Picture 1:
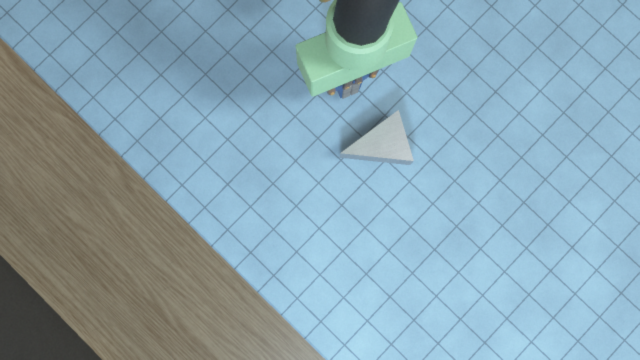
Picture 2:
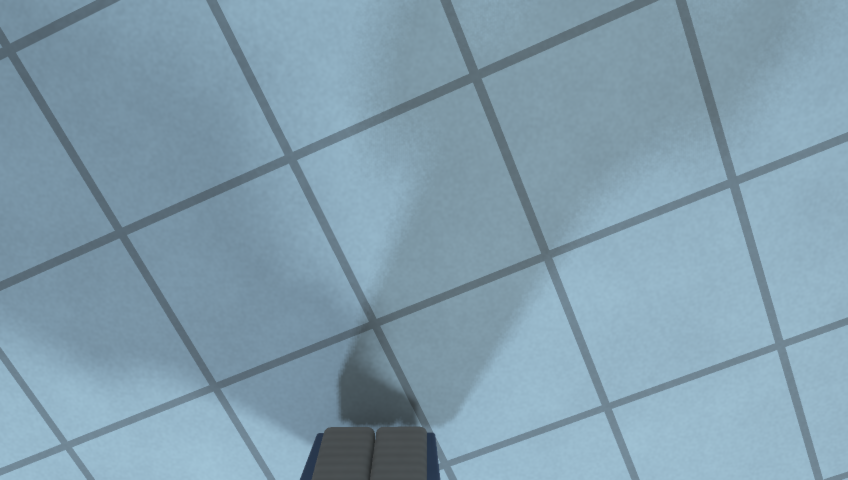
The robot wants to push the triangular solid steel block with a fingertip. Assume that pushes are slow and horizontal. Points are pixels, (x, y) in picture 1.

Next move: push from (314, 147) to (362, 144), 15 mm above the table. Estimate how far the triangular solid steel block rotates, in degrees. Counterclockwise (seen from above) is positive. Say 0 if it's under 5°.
18
